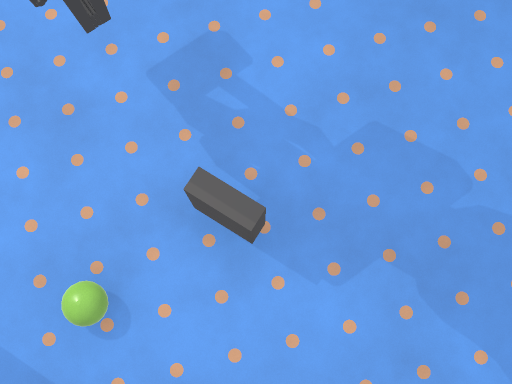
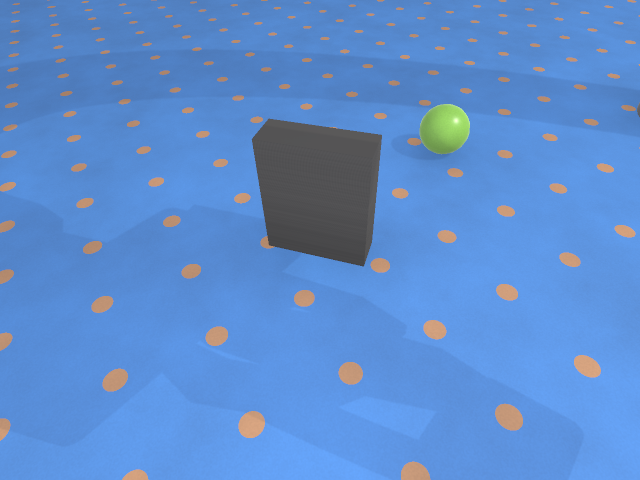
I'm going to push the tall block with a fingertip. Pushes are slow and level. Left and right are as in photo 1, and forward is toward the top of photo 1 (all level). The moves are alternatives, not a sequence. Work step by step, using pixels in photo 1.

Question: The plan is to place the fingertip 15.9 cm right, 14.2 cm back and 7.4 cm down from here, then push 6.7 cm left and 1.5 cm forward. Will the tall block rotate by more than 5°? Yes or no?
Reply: Center of mass: (227, 207)
Path: (325, 243) to (233, 223)
Looking along the push, its line passes 0.6 cm left of the center of mass.
Pushing on the left turns it clockwise.
Answer: Yes

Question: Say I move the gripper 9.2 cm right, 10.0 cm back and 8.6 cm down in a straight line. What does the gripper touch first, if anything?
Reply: Path of the gripper's tip: (91, 14) to (234, 190)
Height above the table: 8.1 cm to -0.4 cm
After 13.0 cm, a finger hits the tall block at (199, 167).
Answer: The tall block

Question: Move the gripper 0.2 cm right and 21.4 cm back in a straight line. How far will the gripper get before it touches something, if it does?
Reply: Path of the gripper's tip: (91, 14) to (71, 351)
Height above the table: 8.1 cm to 8.1 cm
Nothing is in the way.
Answer: All the way

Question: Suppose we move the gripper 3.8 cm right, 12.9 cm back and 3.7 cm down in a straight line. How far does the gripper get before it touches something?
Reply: Path of the gripper's tip: (91, 14) to (151, 217)
Height above the table: 8.1 cm to 4.4 cm
Nothing is in the way.
Answer: All the way
